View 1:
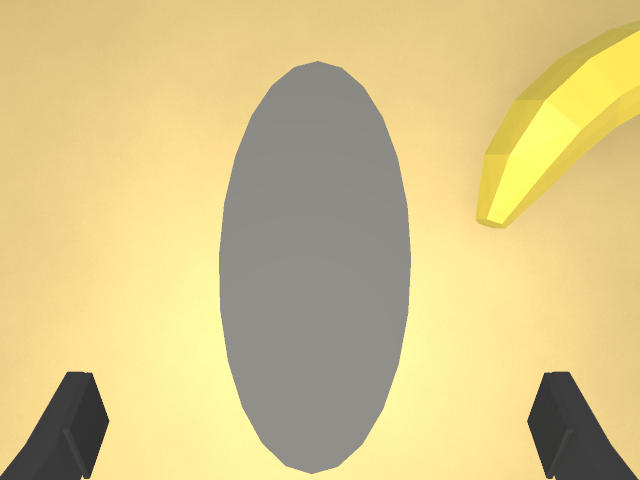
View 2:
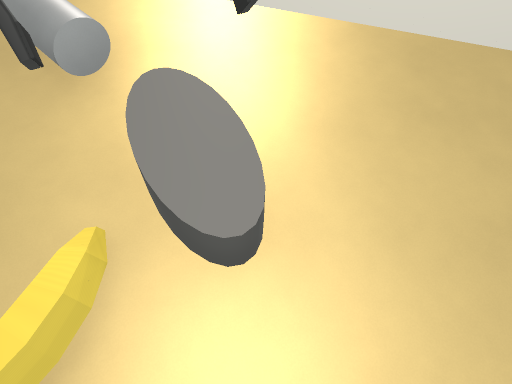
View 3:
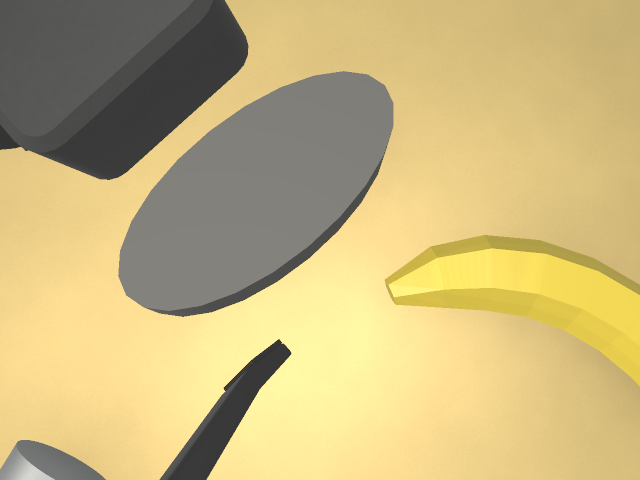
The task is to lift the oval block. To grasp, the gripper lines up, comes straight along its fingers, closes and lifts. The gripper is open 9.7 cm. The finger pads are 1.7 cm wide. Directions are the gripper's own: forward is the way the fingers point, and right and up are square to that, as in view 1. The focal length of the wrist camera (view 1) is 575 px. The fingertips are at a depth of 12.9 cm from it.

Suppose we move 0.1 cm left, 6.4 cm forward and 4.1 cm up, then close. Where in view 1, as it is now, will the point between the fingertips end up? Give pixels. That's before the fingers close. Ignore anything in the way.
[313, 105]

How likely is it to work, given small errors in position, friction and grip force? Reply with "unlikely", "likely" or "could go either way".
unlikely
